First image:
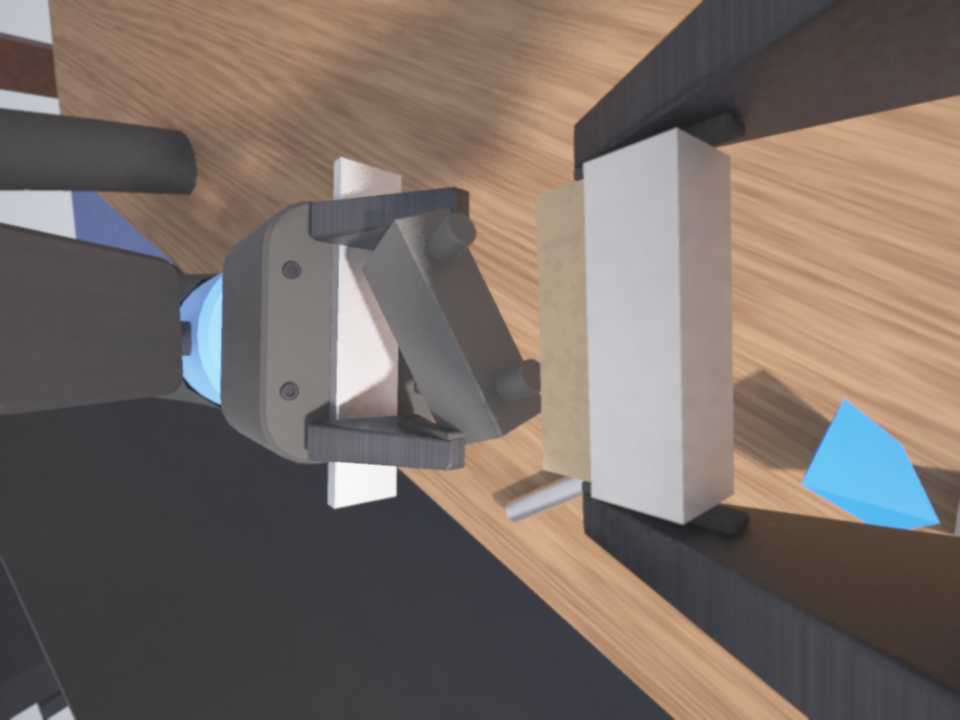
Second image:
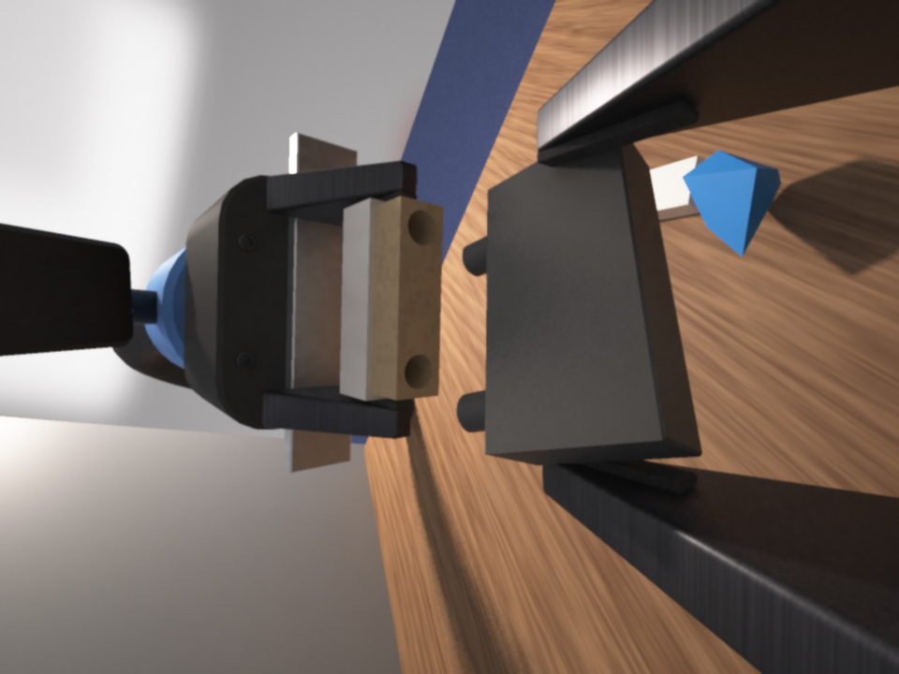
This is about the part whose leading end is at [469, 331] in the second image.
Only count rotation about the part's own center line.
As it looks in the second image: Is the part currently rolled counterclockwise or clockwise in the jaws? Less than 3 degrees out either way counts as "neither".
clockwise
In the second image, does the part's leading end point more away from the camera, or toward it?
away
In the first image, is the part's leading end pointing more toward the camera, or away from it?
toward
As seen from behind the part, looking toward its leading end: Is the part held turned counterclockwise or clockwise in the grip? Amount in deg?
23 degrees clockwise
